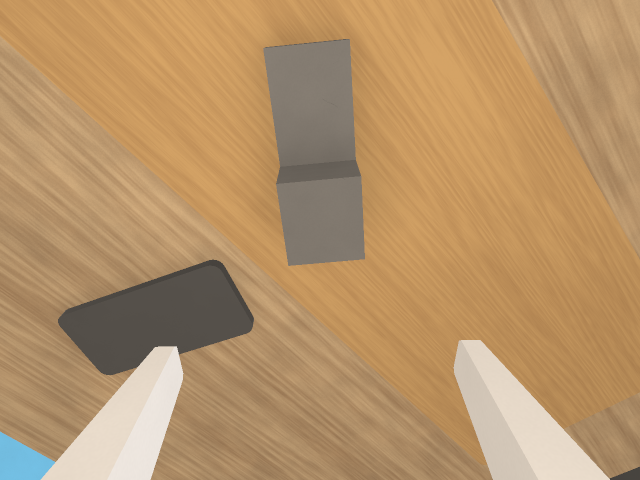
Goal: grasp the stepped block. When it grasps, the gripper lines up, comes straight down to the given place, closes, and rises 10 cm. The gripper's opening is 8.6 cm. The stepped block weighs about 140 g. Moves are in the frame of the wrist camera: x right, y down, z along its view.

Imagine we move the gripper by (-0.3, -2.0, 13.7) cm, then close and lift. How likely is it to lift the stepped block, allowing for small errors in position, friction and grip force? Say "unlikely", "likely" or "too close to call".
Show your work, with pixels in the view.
Open fingertips: (248, 266) and (379, 263)
Their height above the table: 2.5 cm
Way in: clear.
Between the pads: nothing. They close 0.5 cm to the side of it.
Answer: unlikely
